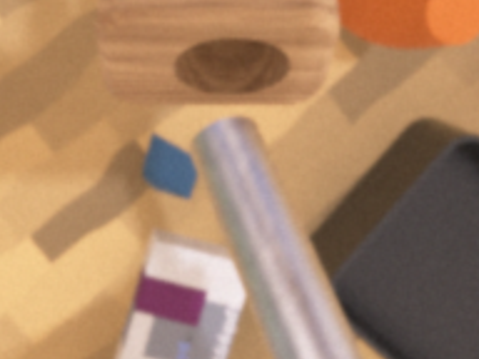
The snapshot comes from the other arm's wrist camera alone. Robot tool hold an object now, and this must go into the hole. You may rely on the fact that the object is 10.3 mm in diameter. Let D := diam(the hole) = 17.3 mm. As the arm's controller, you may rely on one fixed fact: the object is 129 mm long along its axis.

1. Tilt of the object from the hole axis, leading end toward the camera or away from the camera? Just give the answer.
away

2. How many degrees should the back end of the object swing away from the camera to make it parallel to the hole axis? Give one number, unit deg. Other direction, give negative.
8.0

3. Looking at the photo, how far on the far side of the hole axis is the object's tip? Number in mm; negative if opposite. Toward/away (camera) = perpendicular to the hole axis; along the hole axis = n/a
1

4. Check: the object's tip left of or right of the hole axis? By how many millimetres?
left, 2 mm

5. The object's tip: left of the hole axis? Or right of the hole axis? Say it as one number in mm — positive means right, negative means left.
-2

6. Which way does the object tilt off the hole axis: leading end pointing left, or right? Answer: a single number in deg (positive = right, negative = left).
-18.5

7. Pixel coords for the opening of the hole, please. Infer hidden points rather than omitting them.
(231, 67)

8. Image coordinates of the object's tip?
(223, 138)

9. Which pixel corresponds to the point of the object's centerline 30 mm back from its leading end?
(307, 337)

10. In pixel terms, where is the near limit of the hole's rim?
(231, 38)

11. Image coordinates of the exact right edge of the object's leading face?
(257, 128)

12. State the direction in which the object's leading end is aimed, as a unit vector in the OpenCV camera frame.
[-0.31, -0.72, 0.62]

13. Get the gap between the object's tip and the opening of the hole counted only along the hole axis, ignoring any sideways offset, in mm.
11 mm

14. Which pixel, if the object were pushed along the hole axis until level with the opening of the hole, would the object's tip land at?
(221, 70)

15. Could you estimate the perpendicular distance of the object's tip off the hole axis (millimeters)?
2 mm
